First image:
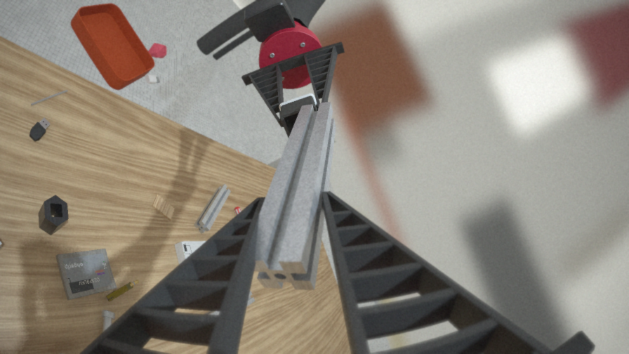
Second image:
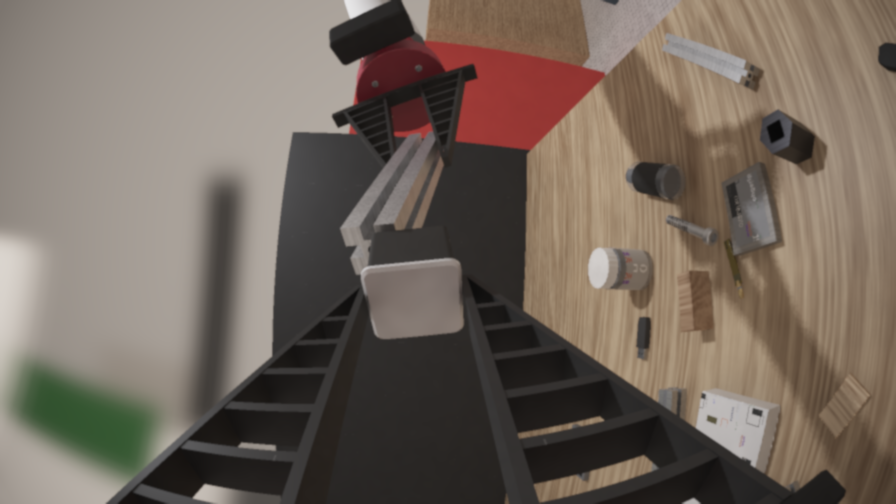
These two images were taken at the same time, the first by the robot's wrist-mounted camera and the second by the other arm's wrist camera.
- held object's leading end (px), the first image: (319, 116)
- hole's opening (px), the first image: (302, 126)
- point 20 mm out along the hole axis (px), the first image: (303, 139)
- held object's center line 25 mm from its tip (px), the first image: (314, 134)
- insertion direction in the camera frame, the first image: [-0.07, -0.57, 0.82]
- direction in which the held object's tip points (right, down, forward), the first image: [0.13, -0.62, 0.77]
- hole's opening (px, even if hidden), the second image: (413, 260)
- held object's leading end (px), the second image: (373, 250)
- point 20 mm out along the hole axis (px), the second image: (412, 231)
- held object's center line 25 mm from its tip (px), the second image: (390, 216)
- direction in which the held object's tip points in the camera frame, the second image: [-0.12, 0.54, -0.84]
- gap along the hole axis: 2.5 mm
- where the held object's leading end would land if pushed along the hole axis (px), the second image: (373, 254)
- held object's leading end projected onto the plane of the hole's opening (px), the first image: (318, 115)

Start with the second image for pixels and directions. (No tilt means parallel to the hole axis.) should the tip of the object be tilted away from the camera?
no

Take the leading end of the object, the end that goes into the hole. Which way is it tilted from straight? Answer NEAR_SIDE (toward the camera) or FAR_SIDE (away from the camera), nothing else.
FAR_SIDE

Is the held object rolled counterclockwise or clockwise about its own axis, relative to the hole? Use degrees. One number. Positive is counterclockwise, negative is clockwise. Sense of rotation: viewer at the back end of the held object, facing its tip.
-6

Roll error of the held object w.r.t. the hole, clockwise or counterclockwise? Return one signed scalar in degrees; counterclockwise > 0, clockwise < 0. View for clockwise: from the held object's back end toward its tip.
-6

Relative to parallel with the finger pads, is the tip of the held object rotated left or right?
left

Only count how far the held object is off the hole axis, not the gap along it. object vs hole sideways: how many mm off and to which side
14.0 mm, left

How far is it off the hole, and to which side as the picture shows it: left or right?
14.0 mm to the left

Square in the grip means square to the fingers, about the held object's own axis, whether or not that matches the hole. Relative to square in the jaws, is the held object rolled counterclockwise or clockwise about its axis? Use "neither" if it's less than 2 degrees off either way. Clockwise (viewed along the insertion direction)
counterclockwise

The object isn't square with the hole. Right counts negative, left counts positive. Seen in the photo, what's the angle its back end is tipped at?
-12°

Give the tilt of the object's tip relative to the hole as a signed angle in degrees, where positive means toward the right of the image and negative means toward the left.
-12°

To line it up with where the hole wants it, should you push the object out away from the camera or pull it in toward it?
Push out

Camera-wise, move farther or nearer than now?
Farther

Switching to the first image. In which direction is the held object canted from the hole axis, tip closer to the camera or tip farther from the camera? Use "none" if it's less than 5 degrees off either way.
none

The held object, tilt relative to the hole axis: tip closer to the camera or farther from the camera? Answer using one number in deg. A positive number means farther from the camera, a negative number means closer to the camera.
-2

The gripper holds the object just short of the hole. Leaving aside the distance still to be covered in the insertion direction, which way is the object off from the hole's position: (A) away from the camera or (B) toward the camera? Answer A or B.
B

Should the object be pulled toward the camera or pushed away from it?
pushed
